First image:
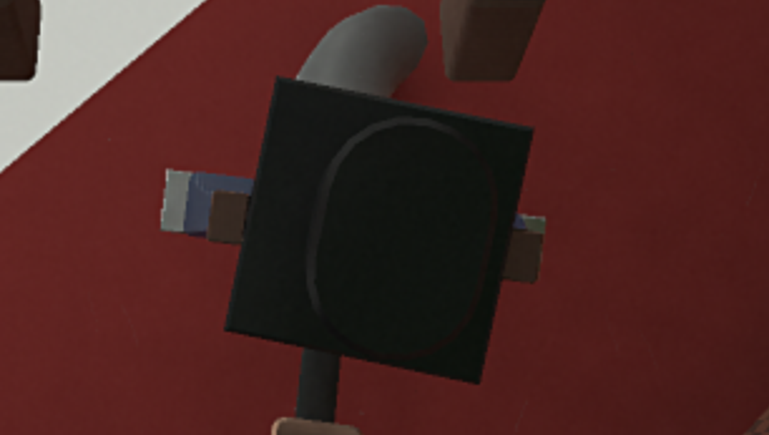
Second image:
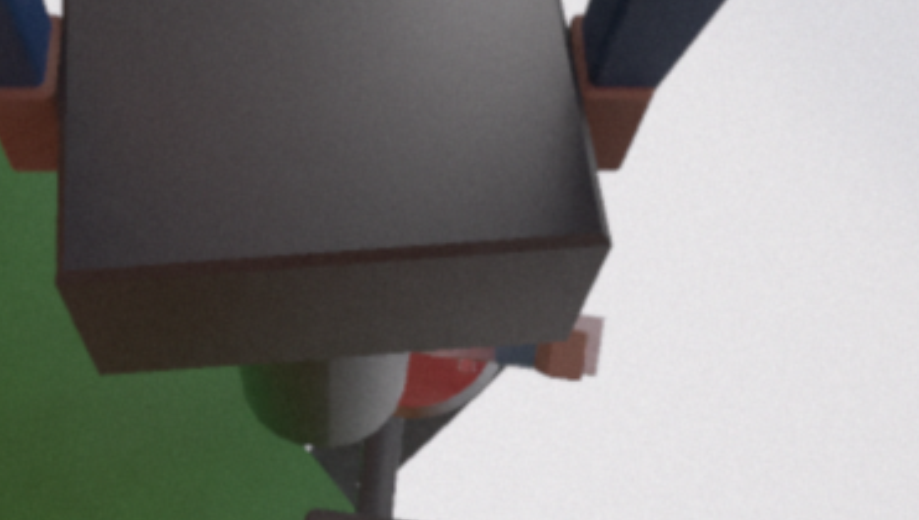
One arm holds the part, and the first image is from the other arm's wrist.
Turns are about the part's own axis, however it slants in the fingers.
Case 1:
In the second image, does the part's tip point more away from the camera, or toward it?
Away
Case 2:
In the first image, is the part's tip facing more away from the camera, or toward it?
Toward
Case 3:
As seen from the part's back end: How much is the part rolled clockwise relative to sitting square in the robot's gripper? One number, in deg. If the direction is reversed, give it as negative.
-4.3
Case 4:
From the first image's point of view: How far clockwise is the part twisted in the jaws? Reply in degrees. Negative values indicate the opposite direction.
4.3
